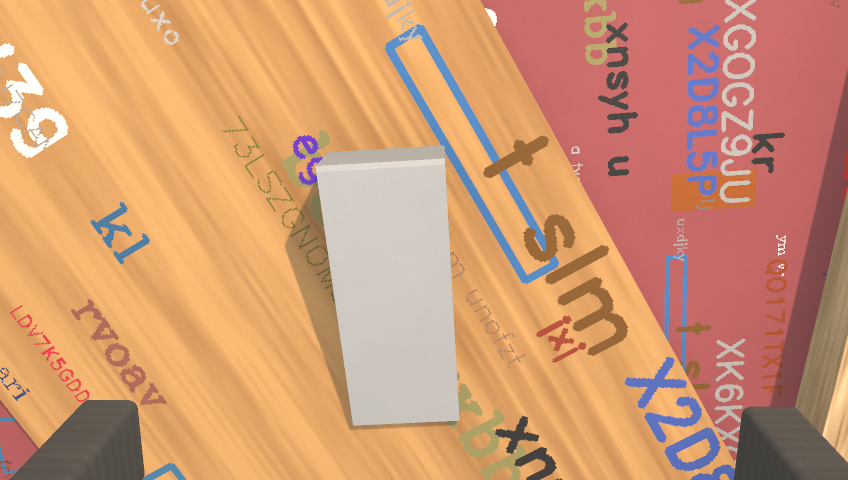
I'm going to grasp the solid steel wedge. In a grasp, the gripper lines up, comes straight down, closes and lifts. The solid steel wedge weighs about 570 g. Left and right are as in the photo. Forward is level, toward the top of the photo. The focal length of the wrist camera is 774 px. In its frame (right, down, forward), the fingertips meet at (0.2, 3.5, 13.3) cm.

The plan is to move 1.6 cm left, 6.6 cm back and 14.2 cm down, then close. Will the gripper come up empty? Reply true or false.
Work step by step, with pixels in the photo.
Open fingertips: (256, 403) and (531, 406)
Their height above the table: 1.3 cm
Way in: clear.
Between the pads: nothing. They close 0.5 cm short of it.
Answer: true

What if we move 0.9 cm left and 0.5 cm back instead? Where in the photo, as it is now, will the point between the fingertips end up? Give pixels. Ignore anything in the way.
(387, 465)

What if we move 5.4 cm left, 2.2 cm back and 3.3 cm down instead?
(193, 452)

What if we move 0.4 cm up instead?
(437, 453)
